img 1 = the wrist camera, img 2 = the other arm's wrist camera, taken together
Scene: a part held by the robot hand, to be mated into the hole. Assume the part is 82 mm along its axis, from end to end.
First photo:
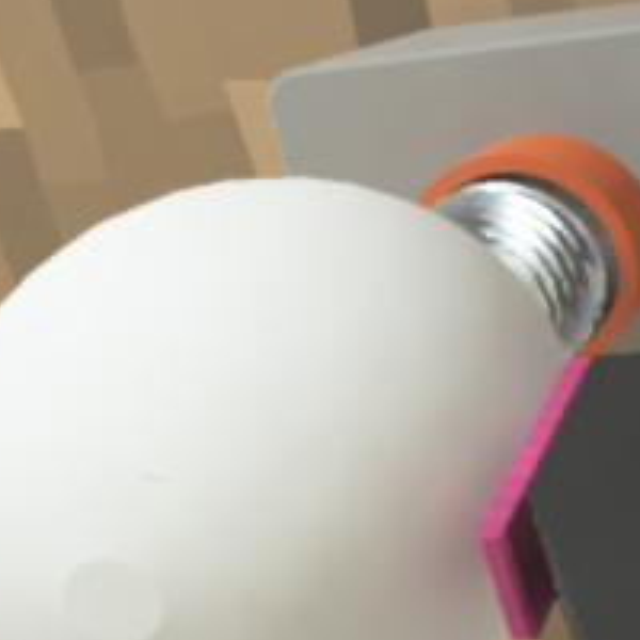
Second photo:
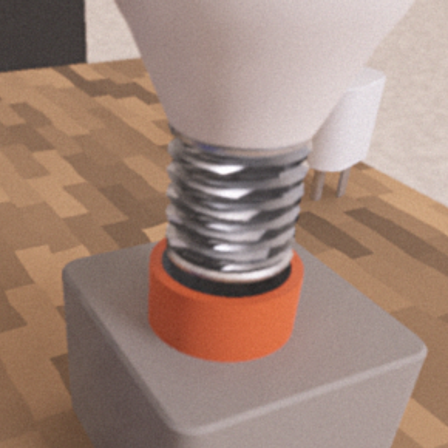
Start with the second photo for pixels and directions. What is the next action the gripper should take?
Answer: It's lined up and straight, so guide it straight in.
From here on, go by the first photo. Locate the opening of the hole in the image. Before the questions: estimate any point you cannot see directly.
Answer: x=519, y=268
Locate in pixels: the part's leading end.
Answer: x=513, y=273
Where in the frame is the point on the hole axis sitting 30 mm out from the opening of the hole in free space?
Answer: x=424, y=346
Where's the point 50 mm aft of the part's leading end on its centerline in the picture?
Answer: x=327, y=426
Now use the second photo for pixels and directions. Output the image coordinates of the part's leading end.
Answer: x=227, y=251
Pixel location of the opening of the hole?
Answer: x=226, y=261
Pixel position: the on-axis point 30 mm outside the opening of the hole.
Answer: x=243, y=110
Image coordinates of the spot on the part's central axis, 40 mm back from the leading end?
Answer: x=252, y=31
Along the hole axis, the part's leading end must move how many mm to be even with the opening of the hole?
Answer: 2 mm
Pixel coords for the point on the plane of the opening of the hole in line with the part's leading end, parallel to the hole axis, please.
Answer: x=226, y=261
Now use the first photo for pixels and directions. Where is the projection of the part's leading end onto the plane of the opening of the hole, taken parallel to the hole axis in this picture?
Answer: x=519, y=268
